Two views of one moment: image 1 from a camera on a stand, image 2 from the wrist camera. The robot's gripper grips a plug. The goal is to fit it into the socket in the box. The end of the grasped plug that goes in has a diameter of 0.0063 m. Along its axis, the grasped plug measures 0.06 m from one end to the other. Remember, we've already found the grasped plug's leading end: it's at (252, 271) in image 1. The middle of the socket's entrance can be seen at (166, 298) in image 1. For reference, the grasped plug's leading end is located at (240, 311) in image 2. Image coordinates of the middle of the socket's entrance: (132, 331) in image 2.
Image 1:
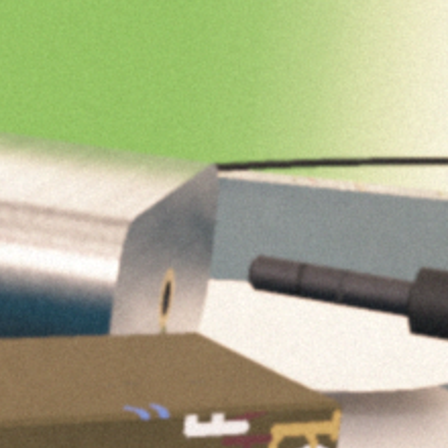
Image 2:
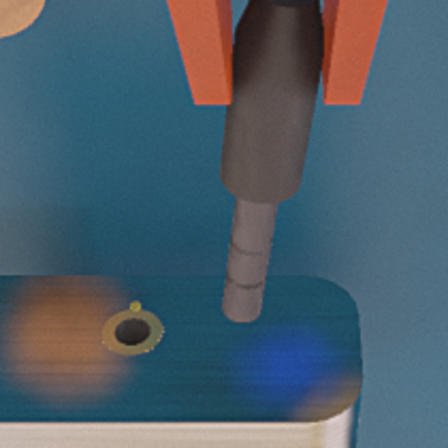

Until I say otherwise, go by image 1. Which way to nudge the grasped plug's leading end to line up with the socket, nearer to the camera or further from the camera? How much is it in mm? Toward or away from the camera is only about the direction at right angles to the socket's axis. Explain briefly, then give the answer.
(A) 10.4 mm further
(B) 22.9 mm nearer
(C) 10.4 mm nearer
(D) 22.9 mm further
Image 1: tip at (252, 271), socket at (166, 298)
Image 2: tip at (240, 311), socket at (132, 331)
Let g be the gap along the axis, d the offset away from image 1's camera, and s the offset downward in image 1
s ≈ -7.0 mm
In image 1 it looks 14.0 mm out along the axis: 0.98 g + 0.2 d = 14.0
In image 2 it looks 18.0 mm across the axis (right is positive): -0.91 d + 0.41 s = 18.0
Solving: g = 19.0 mm, d = -22.9 mm
Answer: D
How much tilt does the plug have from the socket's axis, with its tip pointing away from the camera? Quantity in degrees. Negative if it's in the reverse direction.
7
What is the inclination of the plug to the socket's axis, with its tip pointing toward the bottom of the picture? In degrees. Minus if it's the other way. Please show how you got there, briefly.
Tip at (252, 271)
30 mm back along its center line: (417, 300)
If it were straight, that would be at (421, 298)
The difference has a component of 3.3 px toward the bottom of the picture
At about 5.84 px/mm, that's 3.3 / 5.84 = 0.6 mm
Its tail end leans asin(0.6 / 30) = 1° that way, so its tip points toward the top of the picture
Answer: -1
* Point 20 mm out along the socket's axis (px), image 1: (272, 314)
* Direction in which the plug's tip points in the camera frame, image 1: [-0.95, -0.18, 0.27]
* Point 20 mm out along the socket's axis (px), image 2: (120, 256)
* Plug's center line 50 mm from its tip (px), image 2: (277, 60)
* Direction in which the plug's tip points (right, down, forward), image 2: [-0.12, 0.65, 0.75]
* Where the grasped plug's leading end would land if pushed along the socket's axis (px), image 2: (243, 382)
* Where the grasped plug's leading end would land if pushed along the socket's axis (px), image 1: (145, 255)
